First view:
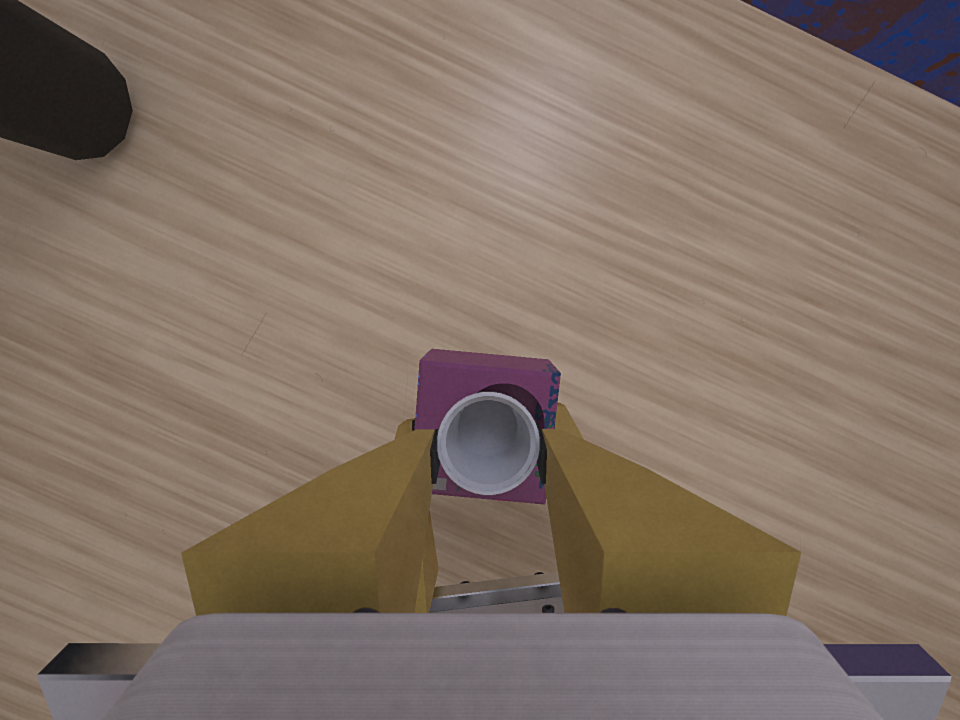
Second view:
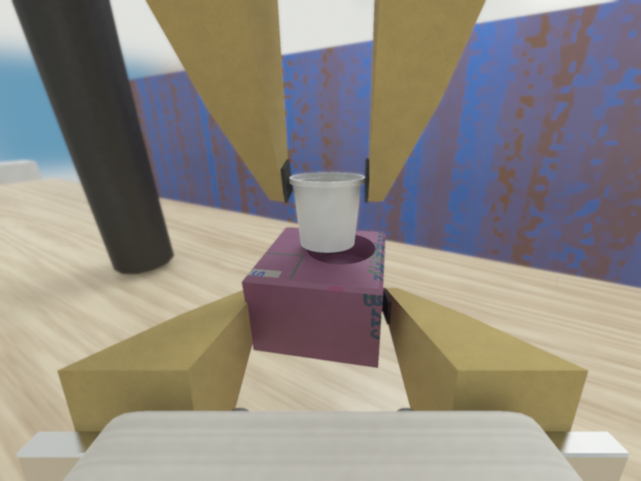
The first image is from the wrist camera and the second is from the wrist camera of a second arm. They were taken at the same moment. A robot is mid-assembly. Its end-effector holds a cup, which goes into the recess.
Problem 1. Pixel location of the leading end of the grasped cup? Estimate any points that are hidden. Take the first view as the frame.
(487, 426)

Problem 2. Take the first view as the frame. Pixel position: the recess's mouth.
(503, 423)

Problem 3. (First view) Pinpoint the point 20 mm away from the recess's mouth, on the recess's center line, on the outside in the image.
(505, 441)

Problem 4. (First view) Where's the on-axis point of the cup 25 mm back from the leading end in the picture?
(488, 441)

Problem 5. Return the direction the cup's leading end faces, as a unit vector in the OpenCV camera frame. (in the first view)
[0.00, -0.03, 1.00]

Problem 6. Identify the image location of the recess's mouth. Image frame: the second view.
(340, 247)

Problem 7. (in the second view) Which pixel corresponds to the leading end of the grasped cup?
(327, 242)

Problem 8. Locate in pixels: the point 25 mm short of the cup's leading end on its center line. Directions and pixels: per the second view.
(327, 185)

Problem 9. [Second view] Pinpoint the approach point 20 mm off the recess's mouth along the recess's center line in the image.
(340, 203)

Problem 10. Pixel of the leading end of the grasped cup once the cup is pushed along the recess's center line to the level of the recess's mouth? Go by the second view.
(327, 247)

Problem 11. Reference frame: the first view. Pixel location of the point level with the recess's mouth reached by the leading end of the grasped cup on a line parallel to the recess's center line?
(487, 424)

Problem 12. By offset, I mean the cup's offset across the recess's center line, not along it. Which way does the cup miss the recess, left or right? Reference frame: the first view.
left

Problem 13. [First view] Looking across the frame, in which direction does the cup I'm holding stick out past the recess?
To the left.

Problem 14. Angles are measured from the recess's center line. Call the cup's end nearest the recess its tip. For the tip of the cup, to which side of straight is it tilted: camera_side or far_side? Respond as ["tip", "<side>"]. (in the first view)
["tip", "far_side"]

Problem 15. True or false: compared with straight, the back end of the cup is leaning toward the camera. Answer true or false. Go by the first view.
true

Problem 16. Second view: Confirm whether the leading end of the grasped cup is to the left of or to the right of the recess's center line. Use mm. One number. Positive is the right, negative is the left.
-5.8

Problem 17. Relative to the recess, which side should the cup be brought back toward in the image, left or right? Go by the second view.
Right

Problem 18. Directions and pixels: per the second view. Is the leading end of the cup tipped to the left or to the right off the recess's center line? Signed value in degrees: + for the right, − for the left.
-1
